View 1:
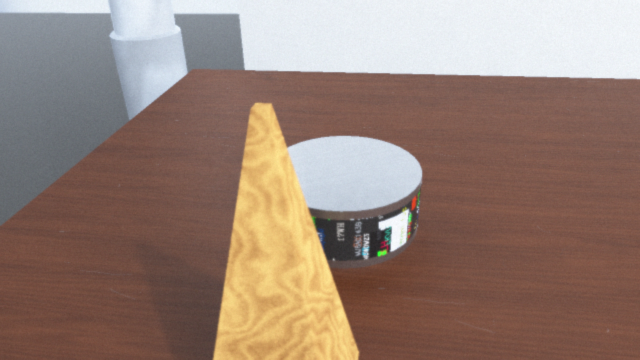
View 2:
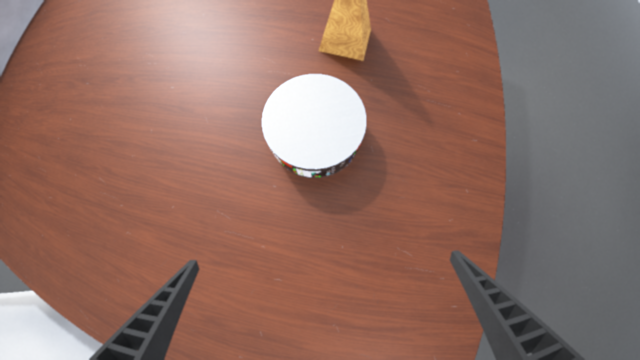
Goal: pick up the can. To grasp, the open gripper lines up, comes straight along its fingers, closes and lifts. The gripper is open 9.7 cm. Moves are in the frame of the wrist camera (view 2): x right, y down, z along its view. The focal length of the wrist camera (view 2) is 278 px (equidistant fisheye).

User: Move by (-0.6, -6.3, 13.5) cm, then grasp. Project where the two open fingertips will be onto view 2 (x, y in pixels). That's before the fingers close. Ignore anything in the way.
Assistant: (258, 144) and (372, 139)

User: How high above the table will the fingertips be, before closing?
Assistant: 2.1 cm

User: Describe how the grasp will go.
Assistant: It's held firmly, and lifts cleanly.
